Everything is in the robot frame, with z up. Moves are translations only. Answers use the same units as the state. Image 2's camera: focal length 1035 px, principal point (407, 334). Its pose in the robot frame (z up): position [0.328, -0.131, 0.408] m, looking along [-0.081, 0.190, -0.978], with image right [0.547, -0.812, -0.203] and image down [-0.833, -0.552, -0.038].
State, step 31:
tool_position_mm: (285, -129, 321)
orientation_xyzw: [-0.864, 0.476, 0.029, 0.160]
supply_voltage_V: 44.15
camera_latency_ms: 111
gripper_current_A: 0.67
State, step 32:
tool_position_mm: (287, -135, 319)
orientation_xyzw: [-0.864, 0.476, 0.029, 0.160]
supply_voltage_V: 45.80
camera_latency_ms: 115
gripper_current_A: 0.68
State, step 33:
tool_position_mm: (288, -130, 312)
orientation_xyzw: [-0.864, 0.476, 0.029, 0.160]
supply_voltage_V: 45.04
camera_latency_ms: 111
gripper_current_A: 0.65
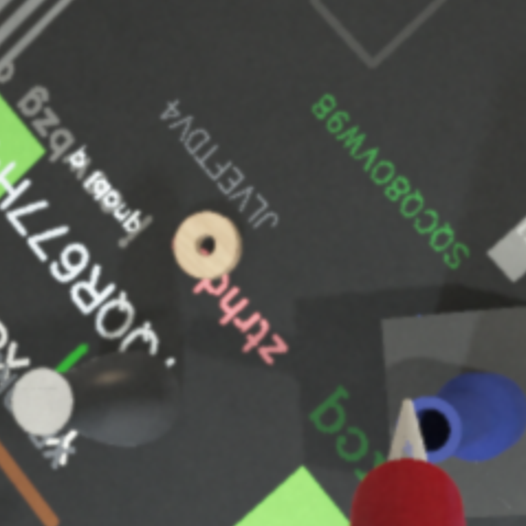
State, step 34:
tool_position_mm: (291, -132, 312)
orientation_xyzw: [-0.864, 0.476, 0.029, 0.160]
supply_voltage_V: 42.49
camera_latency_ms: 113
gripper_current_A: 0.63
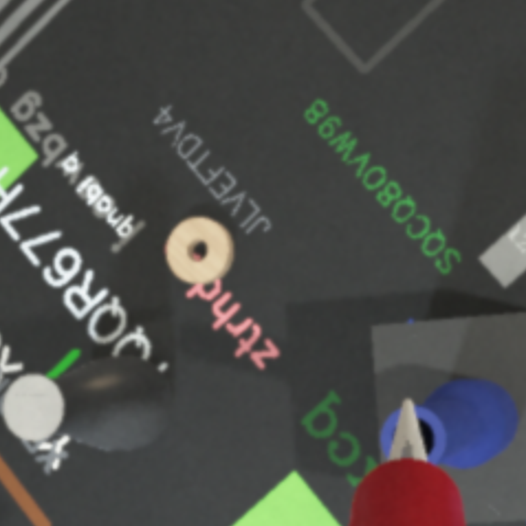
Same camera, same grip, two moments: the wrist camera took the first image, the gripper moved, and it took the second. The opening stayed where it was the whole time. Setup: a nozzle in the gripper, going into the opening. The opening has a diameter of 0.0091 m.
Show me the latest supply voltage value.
42.49 V
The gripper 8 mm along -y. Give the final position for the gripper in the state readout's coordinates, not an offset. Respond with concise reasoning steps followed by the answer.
Now at (291, -132, 312)
Move by (0, -8, 0)
x: 291 + 0 = 291
y: -132 - 8 = -140
z: 312 + 0 = 312
=> (291, -140, 312)
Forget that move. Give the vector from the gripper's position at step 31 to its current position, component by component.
(6, -3, -9)
